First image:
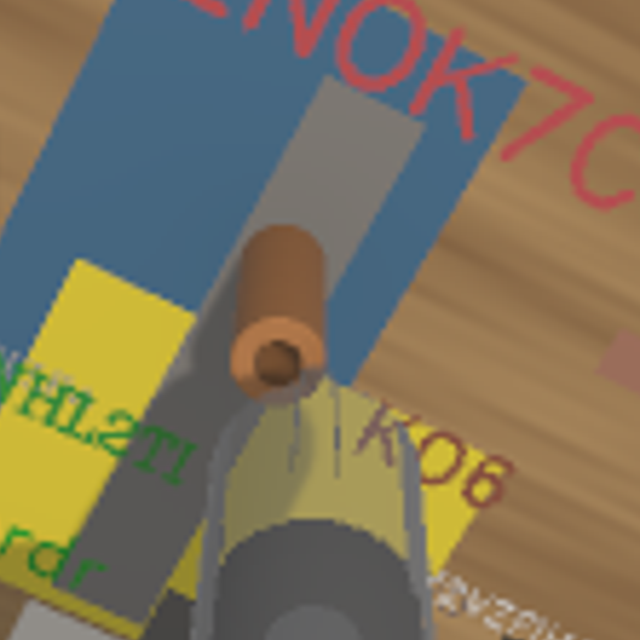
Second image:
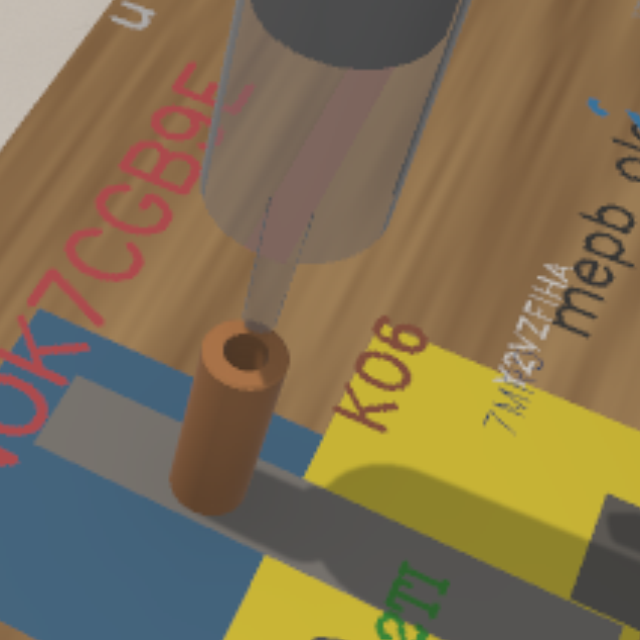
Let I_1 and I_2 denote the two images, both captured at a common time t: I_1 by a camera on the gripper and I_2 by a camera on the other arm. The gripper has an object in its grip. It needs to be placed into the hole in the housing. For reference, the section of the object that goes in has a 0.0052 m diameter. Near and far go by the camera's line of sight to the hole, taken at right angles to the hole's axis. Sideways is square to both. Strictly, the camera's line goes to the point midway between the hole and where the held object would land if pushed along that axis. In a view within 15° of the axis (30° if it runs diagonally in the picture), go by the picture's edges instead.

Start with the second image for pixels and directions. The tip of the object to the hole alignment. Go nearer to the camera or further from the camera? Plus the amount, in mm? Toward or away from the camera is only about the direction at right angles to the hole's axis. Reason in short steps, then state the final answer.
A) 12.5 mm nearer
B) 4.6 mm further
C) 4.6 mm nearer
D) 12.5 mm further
The second image: tip at (259, 319), hole at (246, 352)
The first image: tip at (317, 382), hole at (278, 363)
Let g be the gap along the axis, d the offset away from the second image's camera, and s the offset to the right in the second image
s ≈ 0.4 mm
In the second image it looks 4.3 mm out along the axis: 0.61 g + 0.79 d = 4.3
In the first image it looks 4.4 mm across the axis (right is positive): 0.97 d - 0.25 s = 4.4
Solving: g = 1.0 mm, d = 4.6 mm
So: C

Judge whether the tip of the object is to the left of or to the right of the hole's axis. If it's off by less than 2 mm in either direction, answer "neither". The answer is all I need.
neither
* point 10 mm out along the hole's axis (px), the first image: (276, 401)
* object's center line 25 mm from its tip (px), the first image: (315, 484)
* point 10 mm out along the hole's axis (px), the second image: (260, 301)
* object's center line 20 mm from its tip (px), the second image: (290, 211)
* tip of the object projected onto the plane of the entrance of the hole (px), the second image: (258, 324)
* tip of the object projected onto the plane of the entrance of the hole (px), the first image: (317, 378)

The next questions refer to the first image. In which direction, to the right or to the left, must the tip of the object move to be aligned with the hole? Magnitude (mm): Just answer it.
left, 4.4 mm
